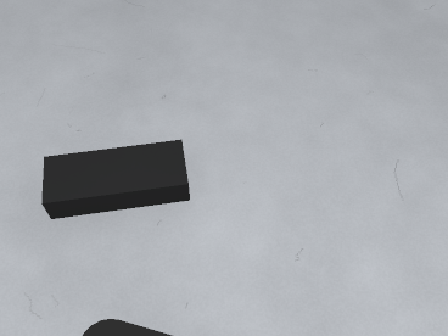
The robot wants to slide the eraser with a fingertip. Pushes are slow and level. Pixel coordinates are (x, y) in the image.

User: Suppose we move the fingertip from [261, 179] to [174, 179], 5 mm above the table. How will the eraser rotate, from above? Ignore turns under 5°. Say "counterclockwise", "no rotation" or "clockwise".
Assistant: no rotation
